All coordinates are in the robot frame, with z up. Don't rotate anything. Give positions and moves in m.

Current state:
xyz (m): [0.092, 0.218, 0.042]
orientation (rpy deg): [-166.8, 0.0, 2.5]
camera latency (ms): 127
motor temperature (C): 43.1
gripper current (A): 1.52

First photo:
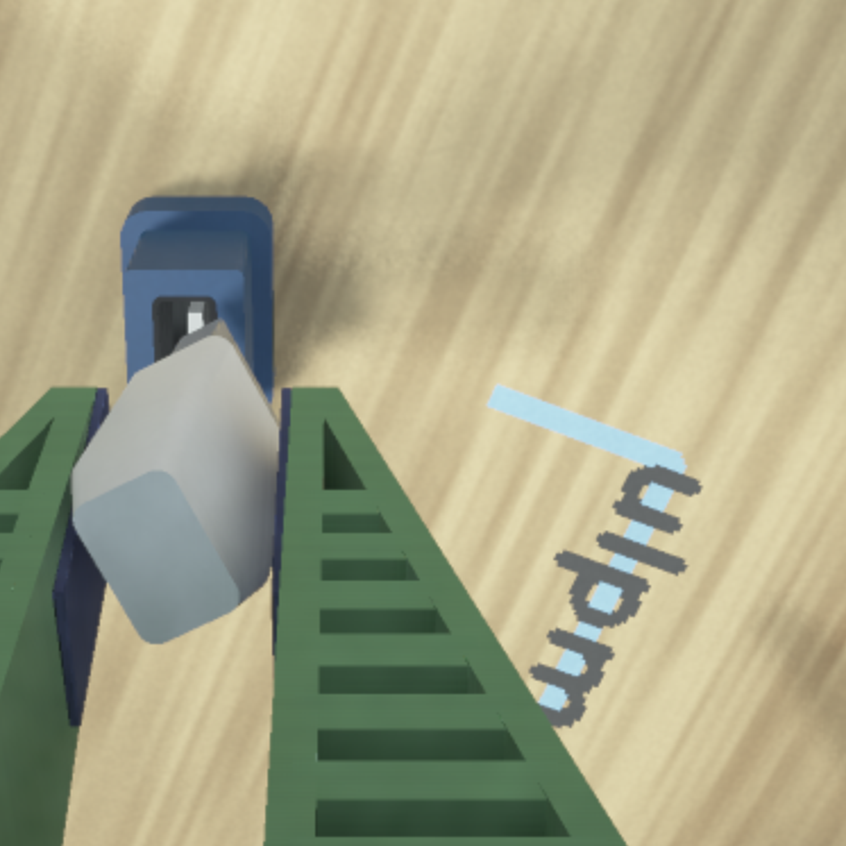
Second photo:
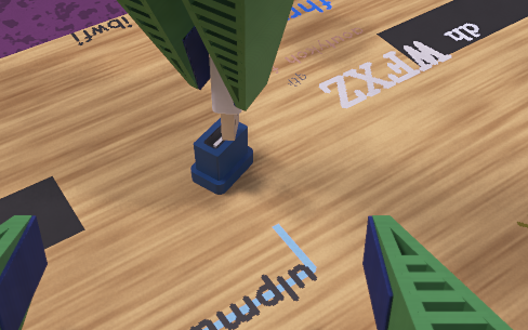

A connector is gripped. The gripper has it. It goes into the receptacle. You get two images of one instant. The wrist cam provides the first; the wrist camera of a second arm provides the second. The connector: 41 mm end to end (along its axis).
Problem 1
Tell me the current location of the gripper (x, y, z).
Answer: [0.092, 0.218, 0.042]
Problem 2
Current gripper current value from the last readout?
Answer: 1.52 A
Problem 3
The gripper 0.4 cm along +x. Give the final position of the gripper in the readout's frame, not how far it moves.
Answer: [0.096, 0.218, 0.042]
